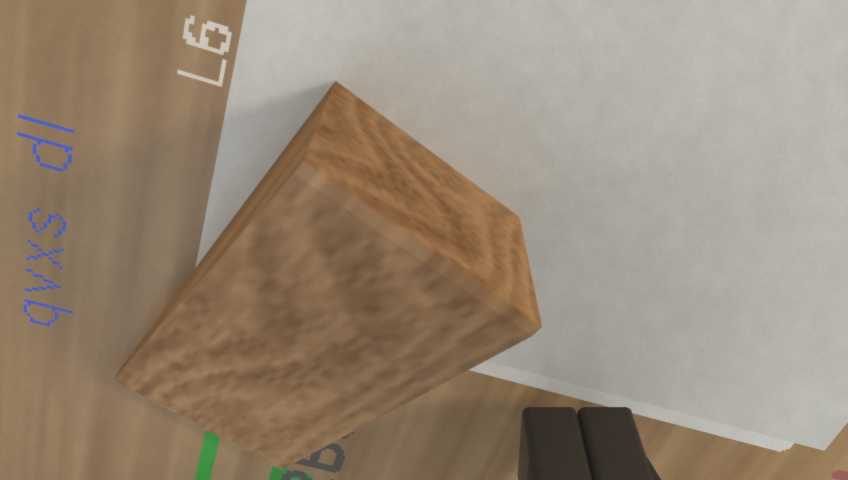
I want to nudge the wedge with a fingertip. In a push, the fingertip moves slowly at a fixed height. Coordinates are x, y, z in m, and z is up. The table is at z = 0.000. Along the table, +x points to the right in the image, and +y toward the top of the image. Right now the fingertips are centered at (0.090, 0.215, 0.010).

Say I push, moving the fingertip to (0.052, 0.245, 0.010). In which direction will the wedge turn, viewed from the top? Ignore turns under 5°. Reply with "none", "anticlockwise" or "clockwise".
none
